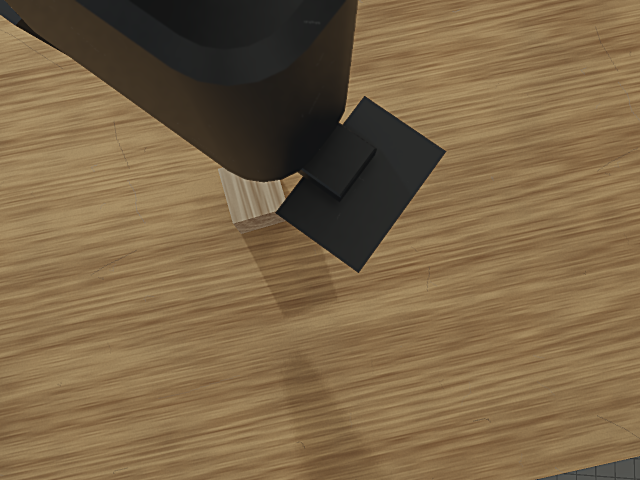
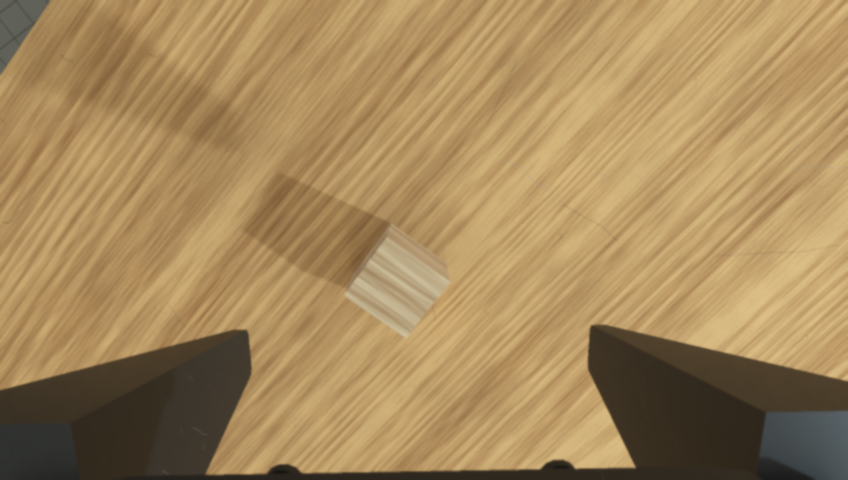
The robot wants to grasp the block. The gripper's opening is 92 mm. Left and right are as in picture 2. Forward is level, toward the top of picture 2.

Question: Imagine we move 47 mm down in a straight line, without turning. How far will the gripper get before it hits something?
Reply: All the way
